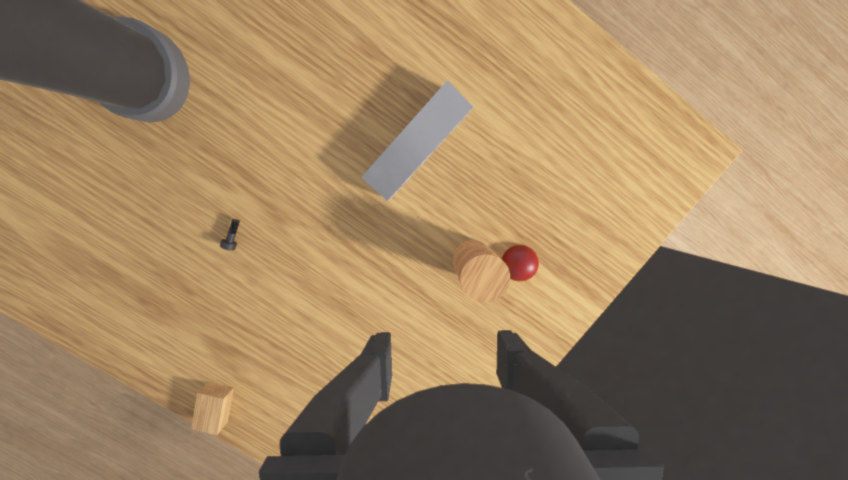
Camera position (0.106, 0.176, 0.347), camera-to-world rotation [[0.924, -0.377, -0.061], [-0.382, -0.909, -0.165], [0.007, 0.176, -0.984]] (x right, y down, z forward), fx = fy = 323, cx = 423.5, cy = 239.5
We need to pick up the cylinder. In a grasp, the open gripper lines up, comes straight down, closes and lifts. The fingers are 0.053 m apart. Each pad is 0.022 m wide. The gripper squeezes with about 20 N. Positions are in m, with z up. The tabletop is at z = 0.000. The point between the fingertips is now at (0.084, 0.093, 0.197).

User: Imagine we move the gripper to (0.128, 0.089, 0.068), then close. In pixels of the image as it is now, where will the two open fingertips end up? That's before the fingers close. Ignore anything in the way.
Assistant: (452, 264) and (512, 264)

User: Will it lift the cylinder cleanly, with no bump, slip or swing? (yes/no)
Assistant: yes
